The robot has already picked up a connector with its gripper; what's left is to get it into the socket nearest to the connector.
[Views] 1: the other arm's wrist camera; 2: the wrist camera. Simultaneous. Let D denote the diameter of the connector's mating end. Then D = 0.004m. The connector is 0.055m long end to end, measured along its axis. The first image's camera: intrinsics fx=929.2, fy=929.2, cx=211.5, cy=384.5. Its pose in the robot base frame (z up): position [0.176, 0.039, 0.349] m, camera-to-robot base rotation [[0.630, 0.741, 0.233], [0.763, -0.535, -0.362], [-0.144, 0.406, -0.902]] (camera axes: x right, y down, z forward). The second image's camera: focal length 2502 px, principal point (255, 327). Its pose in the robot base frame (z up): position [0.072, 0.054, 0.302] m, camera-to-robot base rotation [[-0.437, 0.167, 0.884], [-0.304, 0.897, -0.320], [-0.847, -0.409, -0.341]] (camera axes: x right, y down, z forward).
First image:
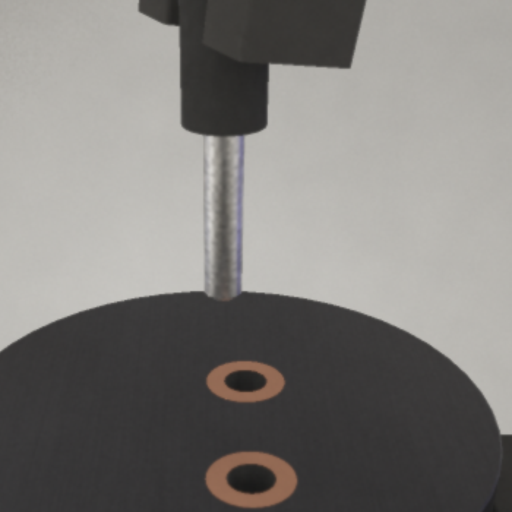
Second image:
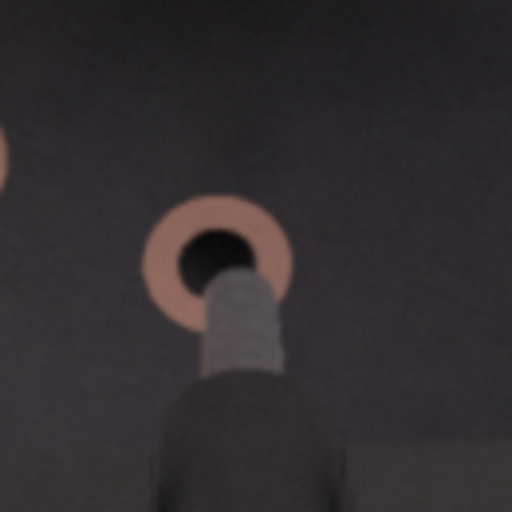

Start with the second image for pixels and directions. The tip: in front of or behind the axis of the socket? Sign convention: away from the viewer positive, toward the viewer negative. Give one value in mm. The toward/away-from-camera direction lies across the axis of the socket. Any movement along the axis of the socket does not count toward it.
-2
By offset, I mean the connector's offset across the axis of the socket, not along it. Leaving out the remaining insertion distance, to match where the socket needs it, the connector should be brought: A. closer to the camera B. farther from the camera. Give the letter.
B
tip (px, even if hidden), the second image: (239, 298)
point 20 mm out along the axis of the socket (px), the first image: (249, 209)
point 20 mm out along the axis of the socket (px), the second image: (220, 412)
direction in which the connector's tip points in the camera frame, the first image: [0.00, 0.85, 0.53]
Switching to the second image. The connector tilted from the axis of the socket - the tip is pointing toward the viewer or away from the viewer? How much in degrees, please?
0.0°
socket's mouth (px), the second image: (217, 265)
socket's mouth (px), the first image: (245, 381)
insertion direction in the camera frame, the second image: [-0.02, -0.40, 0.92]
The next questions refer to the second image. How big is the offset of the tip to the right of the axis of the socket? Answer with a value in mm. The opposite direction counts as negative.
+1
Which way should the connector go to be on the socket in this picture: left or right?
left
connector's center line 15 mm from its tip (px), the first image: (223, 154)
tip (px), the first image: (223, 295)
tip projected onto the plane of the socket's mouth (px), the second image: (236, 228)
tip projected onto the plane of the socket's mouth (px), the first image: (222, 380)
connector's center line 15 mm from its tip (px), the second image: (244, 418)
